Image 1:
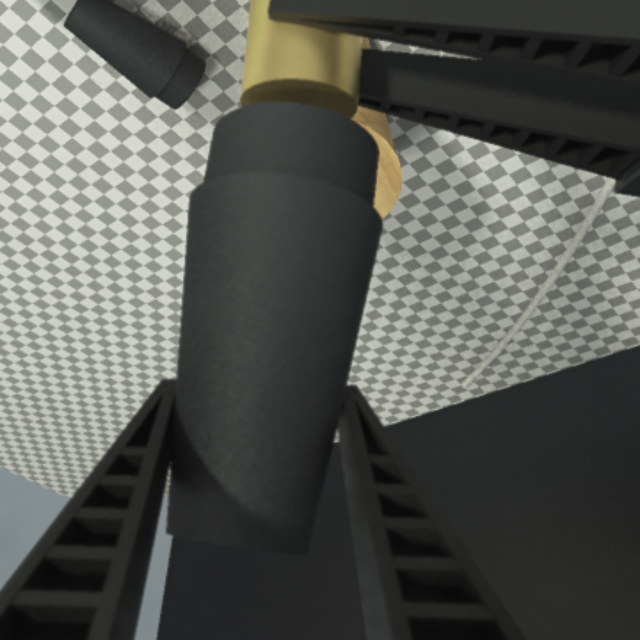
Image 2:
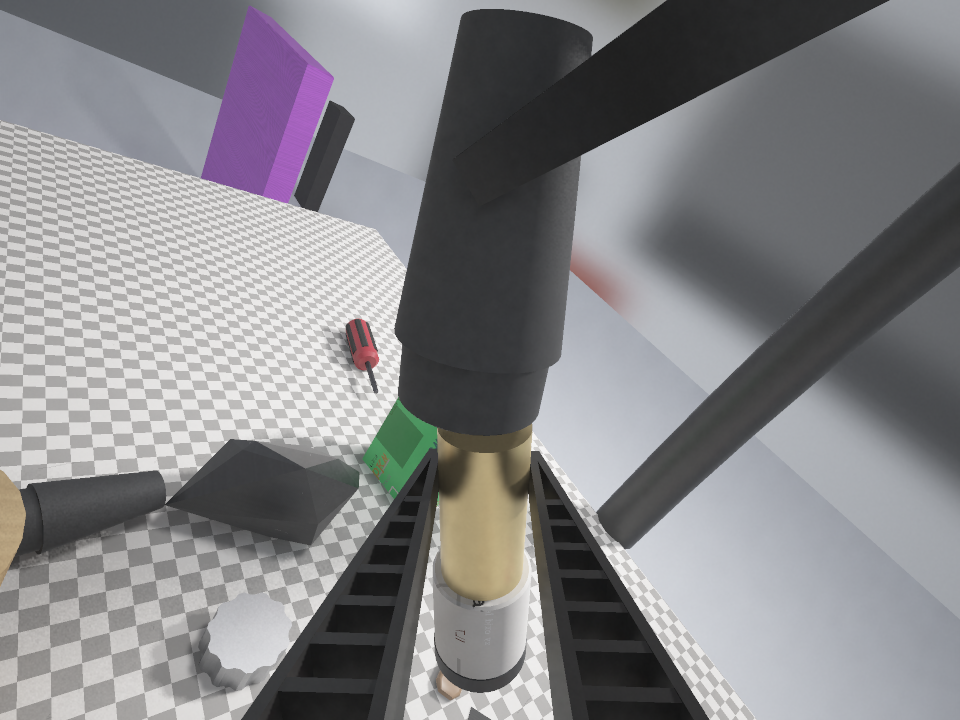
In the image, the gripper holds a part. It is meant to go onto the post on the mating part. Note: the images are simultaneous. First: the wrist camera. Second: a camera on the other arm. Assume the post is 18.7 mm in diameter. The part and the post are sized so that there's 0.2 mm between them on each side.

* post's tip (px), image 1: (298, 105)
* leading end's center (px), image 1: (295, 146)
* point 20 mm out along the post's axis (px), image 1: (288, 227)
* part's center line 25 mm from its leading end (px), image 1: (273, 293)
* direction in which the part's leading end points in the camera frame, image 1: [0.14, -0.93, 0.34]
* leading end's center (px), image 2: (469, 398)
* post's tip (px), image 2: (484, 424)
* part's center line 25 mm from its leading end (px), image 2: (489, 269)
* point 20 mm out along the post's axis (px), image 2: (486, 329)
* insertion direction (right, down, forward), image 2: [-0.01, 0.90, 0.43]
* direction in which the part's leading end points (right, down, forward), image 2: [-0.15, 0.91, 0.39]
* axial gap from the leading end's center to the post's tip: 5.7 mm
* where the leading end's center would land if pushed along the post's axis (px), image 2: (468, 423)
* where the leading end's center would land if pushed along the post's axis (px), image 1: (298, 113)
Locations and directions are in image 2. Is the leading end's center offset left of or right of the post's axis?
left
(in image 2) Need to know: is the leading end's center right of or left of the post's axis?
left
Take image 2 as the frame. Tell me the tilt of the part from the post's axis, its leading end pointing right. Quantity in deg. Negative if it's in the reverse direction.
-8
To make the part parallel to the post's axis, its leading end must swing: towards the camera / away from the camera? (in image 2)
away
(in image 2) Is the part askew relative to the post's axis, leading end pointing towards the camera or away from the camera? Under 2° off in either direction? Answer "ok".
towards
